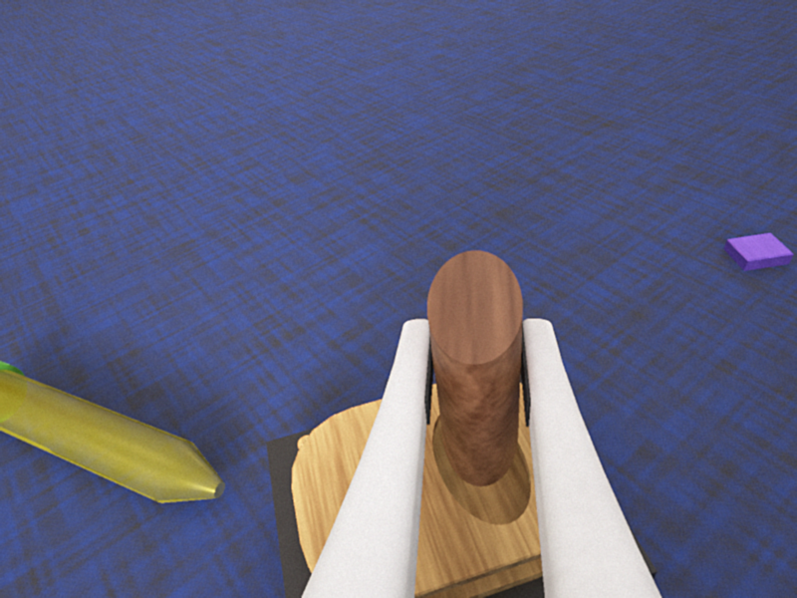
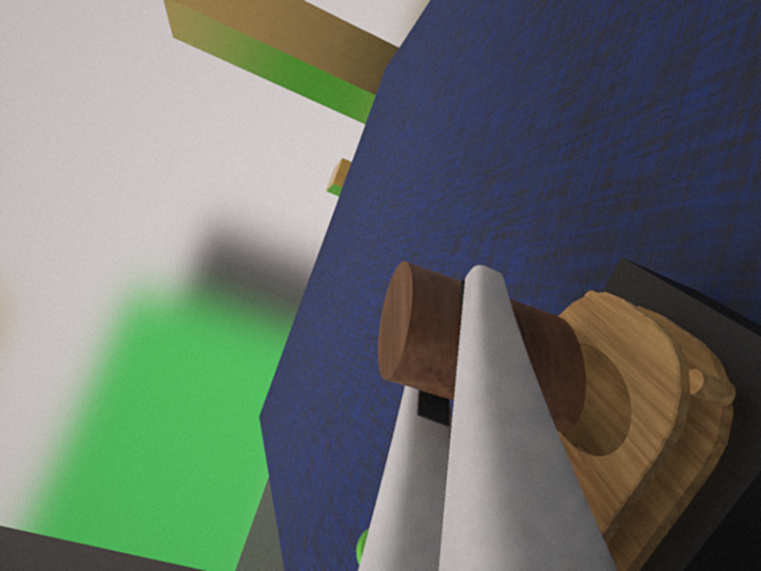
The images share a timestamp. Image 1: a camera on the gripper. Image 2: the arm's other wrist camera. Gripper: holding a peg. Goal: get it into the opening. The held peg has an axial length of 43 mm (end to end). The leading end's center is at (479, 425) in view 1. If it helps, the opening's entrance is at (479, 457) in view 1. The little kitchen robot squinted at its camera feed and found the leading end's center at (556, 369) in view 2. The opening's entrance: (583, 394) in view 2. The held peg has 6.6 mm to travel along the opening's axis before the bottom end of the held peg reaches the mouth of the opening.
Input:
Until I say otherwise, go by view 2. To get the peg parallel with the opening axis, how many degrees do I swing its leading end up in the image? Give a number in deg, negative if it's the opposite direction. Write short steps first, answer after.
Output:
Leading end at (556, 369)
30 mm back along its center line: (444, 332)
If it were straight, that would be at (446, 329)
The difference has a component of 3.7 px down in the image
At about 4.39 px/mm, that's 3.7 / 4.39 = 0.8 mm
Its back end leans asin(0.8 / 30) = 2° that way, so its leading end points up in the image
So: -2
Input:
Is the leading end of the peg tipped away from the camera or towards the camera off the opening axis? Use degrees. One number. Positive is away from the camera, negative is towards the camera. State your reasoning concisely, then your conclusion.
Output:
Leading end at (556, 369)
30 mm back along its center line: (444, 332)
If it were straight, that would be at (446, 329)
The difference has a component of 0.6 px away from the camera
At about 1.64 px/mm, that's 0.6 / 1.64 = 0.4 mm
Its back end leans asin(0.4 / 30) = 1° that way, so its leading end points towards the camera
So: -1
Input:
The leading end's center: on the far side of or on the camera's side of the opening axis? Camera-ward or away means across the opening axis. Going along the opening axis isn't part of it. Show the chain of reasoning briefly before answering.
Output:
View 2: leading end at (556, 369), opening at (583, 394)
View 1: leading end at (479, 425), opening at (479, 457)
Let g be the gap along the axis, d the offset away from view 2's camera, and s the offset downward in view 2
s ≈ -3.4 mm
In view 2 it looks 7.5 mm out along the axis: 0.8 g + 0.59 d + 0.01 s = 7.5
In view 1 it looks 0.0 mm across the axis (right is positive): -0.67 d - 0.74 s = 0.0
Solving: g = 6.6 mm, d = 3.8 mm
So: far side
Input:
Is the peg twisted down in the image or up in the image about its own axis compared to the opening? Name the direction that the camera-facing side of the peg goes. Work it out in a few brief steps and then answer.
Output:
Across its leading end, its midline runs from (534, 392) to (579, 345)
Matched to the opening, that would run from (538, 401) to (574, 336)
So it's rolled about 21° down in the image
So: down
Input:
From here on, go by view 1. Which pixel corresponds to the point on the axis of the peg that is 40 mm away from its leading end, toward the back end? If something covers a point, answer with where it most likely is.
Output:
(474, 310)
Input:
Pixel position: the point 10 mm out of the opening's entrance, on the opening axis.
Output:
(479, 434)
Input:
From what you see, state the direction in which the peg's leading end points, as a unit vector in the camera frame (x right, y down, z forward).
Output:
[0.12, 0.74, 0.67]
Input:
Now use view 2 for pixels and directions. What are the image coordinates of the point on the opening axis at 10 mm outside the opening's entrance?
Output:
(547, 382)
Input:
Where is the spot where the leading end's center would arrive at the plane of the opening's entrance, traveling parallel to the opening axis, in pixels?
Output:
(578, 378)
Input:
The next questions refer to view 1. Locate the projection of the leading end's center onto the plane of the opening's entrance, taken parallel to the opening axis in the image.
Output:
(479, 440)
